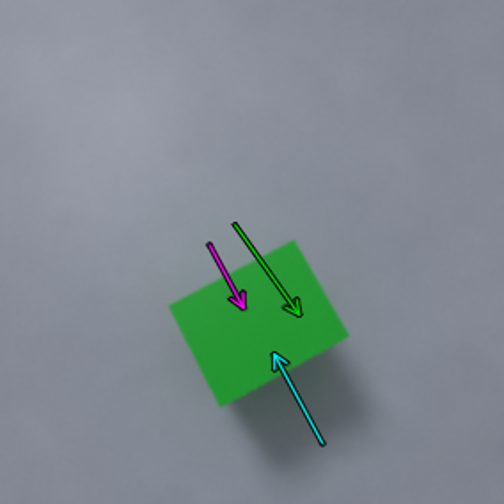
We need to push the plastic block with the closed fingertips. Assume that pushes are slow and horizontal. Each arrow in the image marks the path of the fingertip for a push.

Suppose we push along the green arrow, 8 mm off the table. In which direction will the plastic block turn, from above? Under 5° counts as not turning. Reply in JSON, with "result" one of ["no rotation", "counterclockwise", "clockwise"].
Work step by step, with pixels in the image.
The push goes from (234, 224) to (299, 314).
In the image, it goes mostly down.
The center of mass is at (258, 329). Projected to the push's height, it's at (259, 333).
The push's line passes right of the center of mass.
Pushing down, right of the center of mass, turns it clockwise.
Answer: {"result": "clockwise"}
